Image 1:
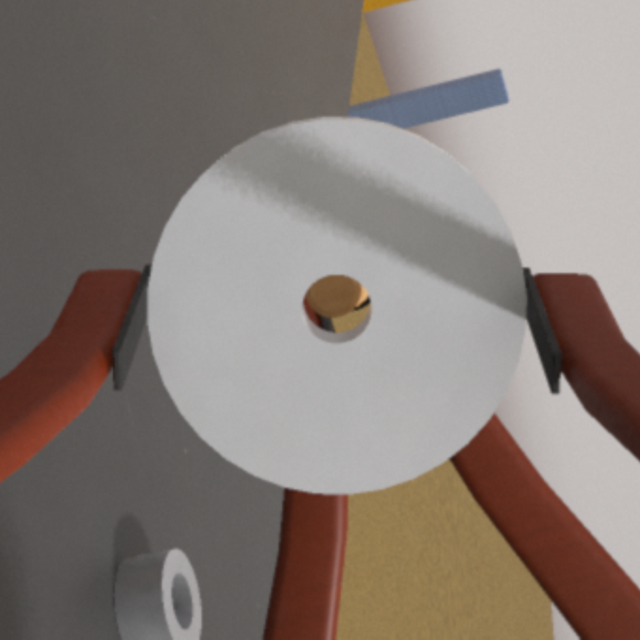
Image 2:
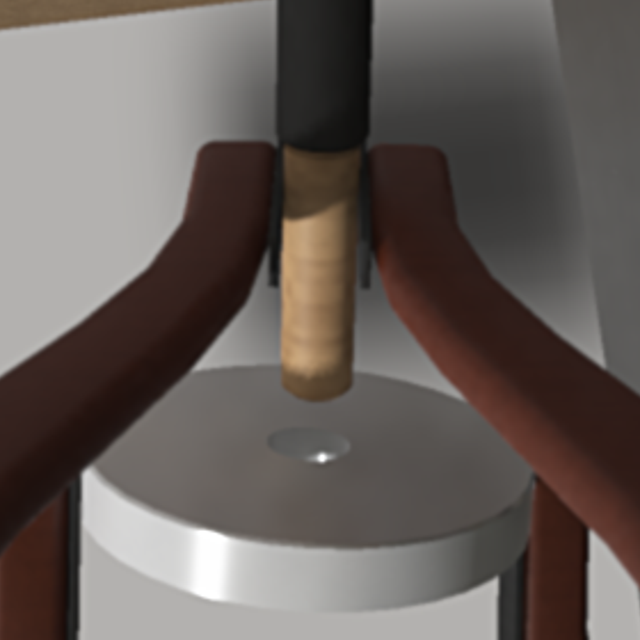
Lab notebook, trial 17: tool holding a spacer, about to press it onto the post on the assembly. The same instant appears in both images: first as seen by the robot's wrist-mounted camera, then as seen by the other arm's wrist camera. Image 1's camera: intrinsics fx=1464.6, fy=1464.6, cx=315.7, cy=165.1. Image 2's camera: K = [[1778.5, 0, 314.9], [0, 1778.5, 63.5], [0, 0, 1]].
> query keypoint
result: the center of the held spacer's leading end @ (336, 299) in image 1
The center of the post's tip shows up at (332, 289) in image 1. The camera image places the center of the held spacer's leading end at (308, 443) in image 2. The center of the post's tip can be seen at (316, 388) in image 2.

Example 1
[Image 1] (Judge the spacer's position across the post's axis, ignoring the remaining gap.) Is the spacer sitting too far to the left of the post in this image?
No

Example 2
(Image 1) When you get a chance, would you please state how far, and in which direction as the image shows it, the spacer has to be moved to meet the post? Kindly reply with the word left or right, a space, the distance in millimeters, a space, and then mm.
left 1 mm

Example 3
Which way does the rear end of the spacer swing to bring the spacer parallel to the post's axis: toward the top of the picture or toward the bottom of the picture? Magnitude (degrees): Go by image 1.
7 deg up

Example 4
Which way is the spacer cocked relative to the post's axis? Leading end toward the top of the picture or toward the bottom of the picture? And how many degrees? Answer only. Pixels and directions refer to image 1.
7 deg up

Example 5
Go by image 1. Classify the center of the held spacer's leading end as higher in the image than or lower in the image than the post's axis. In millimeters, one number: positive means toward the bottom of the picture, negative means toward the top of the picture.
1

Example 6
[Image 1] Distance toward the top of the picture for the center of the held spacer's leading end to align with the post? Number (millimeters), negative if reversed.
1
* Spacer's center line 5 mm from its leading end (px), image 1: (336, 308)
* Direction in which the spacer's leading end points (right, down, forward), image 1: [0.02, -0.09, 1.00]
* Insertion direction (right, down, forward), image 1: [0.10, 0.04, 0.99]
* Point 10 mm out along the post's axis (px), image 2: (314, 488)
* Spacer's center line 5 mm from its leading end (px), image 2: (304, 497)
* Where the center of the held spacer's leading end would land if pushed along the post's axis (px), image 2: (309, 393)
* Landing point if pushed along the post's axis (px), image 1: (340, 297)

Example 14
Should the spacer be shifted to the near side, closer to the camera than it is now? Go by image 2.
No
